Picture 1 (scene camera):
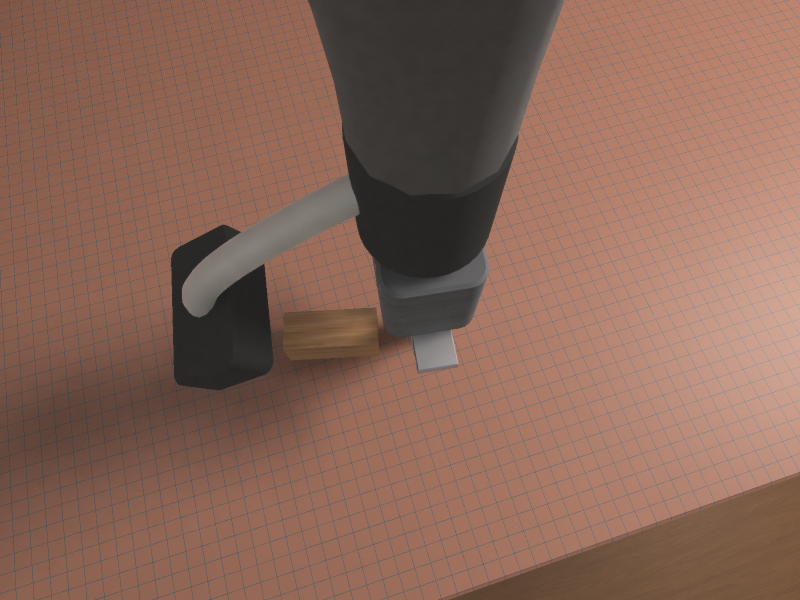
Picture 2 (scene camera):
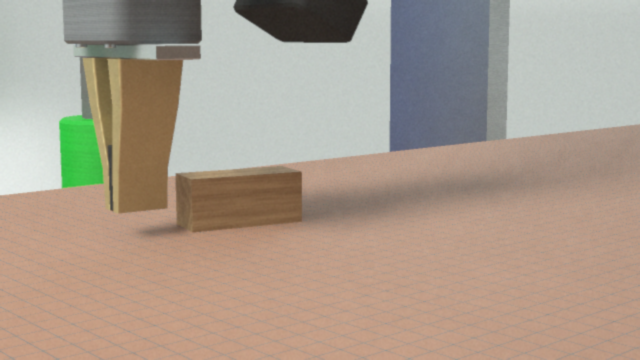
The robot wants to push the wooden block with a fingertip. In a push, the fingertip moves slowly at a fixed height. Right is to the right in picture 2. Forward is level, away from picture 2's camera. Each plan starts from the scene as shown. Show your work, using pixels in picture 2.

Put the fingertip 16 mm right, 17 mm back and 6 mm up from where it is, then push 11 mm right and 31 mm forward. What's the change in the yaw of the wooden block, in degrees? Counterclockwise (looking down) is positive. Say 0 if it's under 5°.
Center of mass: (239, 197)
Path: (167, 202) to (203, 190)
Looking along the push, its line passes 10 mm left of the center of mass.
Pushing on the left turns it clockwise.
Answer: -27

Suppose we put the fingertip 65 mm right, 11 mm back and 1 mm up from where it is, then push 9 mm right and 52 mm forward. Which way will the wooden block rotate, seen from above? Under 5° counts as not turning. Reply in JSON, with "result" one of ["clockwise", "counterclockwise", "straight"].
Center of mass: (239, 197)
Path: (283, 209) to (305, 190)
Looking along the push, its line passes 28 mm right of the center of mass.
Pushing on the right turns it counterclockwise.
Answer: {"result": "counterclockwise"}

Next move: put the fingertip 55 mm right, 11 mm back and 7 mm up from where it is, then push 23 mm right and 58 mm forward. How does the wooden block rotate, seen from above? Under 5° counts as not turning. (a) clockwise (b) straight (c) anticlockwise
Center of mass: (239, 197)
Path: (261, 197) to (315, 177)
Looking along the push, its line passes 26 mm right of the center of mass.
Pushing on the right turns it counterclockwise.
Answer: c

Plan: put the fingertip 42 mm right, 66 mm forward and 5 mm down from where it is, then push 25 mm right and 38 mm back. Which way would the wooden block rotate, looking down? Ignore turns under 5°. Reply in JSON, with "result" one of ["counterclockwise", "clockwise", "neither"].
Center of mass: (239, 197)
Path: (244, 194) to (290, 207)
Looking along the push, its line passes 20 mm left of the center of mass.
Pushing on the left turns it clockwise.
Answer: {"result": "clockwise"}
